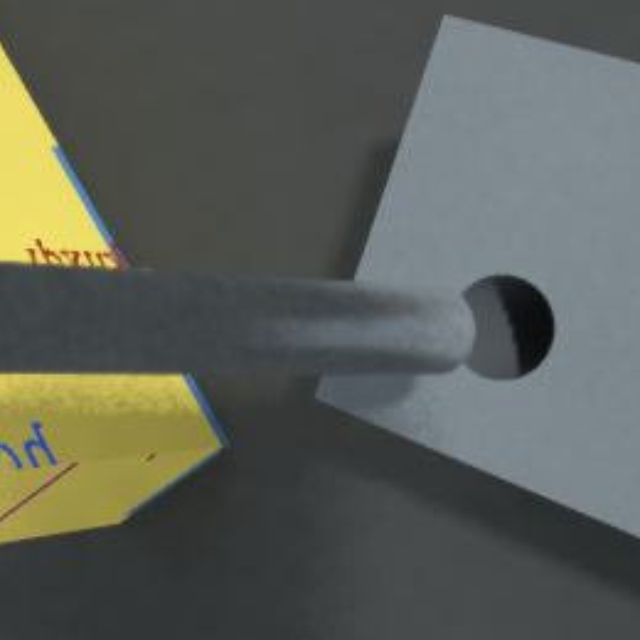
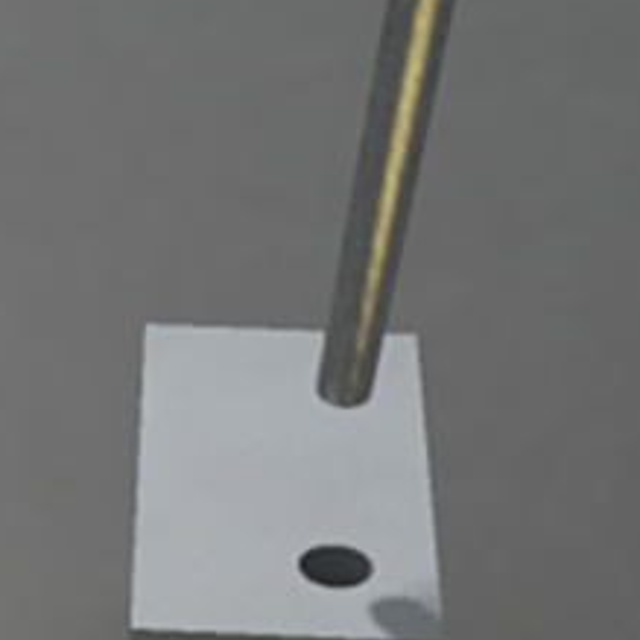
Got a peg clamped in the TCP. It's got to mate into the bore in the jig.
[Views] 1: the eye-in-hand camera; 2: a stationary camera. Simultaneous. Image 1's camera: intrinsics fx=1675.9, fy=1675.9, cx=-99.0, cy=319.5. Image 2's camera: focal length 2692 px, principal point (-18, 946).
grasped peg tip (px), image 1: (435, 330)
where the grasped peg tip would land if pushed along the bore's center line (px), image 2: (325, 549)
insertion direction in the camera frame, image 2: [0.00, 0.72, 0.69]
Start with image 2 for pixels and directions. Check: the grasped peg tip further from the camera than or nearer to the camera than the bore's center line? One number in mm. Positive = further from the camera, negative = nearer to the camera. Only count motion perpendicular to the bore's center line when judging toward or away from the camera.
2.8
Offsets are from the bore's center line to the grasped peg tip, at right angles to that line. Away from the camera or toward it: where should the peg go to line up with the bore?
Toward it
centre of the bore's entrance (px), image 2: (335, 566)
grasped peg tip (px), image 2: (343, 388)
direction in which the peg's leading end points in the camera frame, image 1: [0.79, 0.02, 0.62]
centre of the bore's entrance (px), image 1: (501, 327)
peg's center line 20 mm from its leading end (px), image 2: (375, 229)
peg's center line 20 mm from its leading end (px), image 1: (227, 324)
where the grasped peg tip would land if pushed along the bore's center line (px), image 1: (542, 329)
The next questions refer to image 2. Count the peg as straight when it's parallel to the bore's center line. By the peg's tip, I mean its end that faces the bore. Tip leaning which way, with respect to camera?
Away from the camera.
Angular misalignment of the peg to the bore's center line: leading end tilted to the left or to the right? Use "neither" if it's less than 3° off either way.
left
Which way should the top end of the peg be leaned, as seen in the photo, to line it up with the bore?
Left
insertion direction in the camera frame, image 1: [0.65, 0.00, 0.76]
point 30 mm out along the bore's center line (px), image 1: (315, 329)
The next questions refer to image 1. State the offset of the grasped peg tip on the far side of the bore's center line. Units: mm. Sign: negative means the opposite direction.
-3.1
